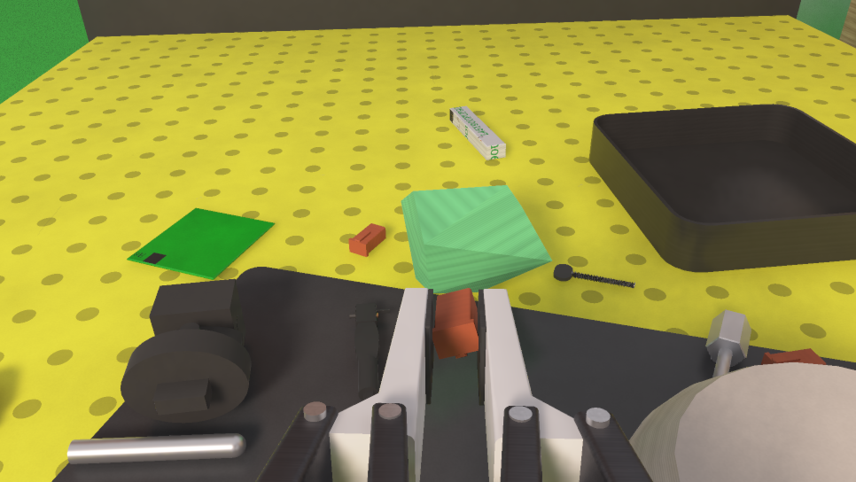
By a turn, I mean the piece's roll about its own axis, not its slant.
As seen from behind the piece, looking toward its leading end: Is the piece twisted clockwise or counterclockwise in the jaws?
counterclockwise
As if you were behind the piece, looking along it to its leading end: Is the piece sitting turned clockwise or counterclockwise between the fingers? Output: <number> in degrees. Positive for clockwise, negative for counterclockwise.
-16
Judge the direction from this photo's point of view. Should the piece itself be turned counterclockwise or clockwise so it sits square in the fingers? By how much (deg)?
16 deg clockwise
